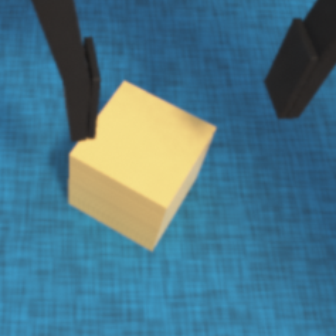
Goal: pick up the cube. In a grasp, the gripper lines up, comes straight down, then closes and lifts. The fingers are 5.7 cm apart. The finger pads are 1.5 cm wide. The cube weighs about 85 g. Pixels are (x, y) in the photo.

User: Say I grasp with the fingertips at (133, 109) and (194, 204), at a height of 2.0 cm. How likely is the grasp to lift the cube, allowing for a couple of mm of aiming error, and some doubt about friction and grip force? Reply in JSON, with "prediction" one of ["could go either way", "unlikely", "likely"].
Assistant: {"prediction": "could go either way"}
